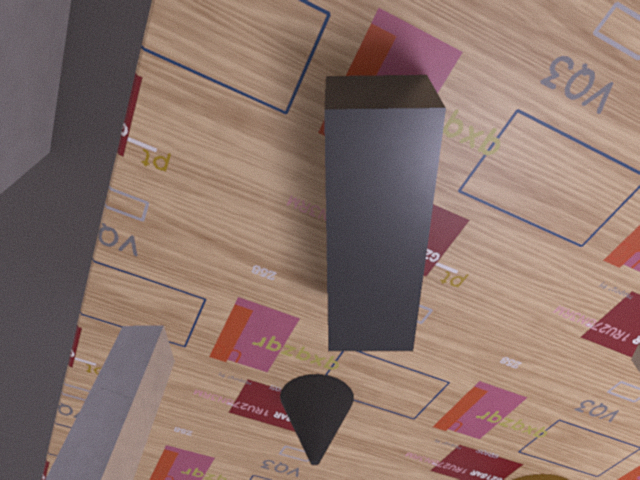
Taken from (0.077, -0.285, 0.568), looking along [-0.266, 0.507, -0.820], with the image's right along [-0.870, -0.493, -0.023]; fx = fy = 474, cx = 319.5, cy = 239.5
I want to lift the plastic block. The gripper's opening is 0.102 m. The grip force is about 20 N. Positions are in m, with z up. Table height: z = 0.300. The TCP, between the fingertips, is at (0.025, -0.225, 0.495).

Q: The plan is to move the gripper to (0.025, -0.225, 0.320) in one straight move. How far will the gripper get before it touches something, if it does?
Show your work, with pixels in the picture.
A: Path of the gripper's tip: (399, 339) to (361, 89)
Height above the table: 0.195 m to 0.020 m
Nothing is in the way.
Answer: All the way
